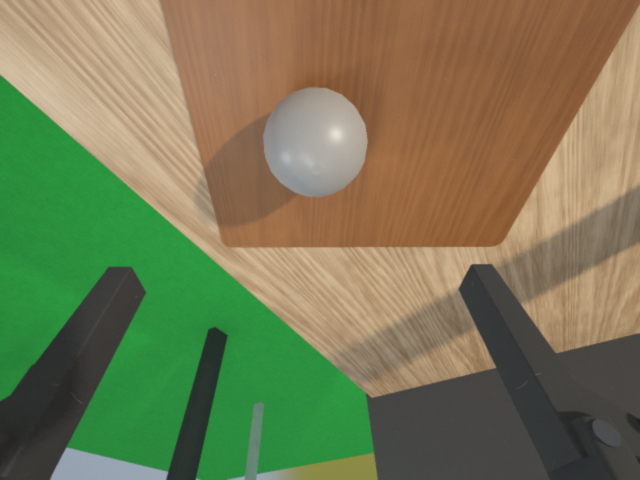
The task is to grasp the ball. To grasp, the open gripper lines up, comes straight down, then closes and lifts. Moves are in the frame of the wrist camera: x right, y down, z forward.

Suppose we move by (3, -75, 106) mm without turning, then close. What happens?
It's held firmly, and lifts cleanly.

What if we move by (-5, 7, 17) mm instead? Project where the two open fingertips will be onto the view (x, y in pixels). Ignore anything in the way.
(153, 293) and (429, 290)

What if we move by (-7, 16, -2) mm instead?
(114, 332) and (447, 327)
